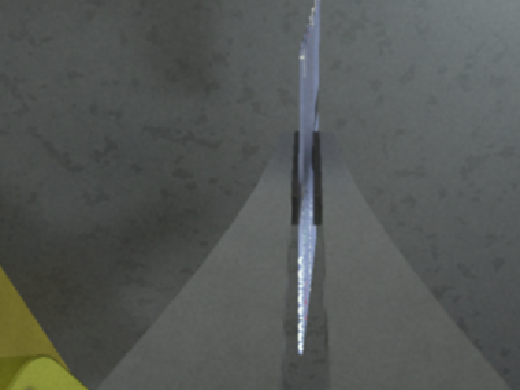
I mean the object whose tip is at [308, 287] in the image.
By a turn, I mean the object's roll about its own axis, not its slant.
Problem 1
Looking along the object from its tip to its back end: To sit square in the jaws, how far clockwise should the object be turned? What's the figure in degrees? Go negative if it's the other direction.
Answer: 4.6
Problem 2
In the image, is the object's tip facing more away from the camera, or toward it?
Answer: Away
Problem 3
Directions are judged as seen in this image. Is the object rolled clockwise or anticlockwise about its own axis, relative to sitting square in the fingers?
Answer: Clockwise
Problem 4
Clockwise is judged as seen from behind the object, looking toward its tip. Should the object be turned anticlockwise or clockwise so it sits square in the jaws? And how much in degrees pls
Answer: Anticlockwise, 4.6 deg
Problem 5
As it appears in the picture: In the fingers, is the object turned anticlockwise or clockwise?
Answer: Clockwise
